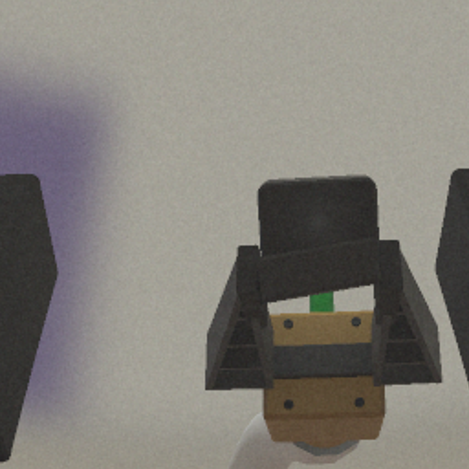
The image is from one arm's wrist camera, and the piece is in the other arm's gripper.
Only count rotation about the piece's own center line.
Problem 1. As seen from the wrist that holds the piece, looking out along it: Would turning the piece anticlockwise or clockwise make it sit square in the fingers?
Anticlockwise

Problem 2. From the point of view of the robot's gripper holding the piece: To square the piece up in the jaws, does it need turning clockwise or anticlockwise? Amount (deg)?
Anticlockwise, 8°

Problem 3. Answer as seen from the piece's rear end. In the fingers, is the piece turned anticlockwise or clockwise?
Clockwise

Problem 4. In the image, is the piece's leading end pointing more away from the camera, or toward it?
Toward
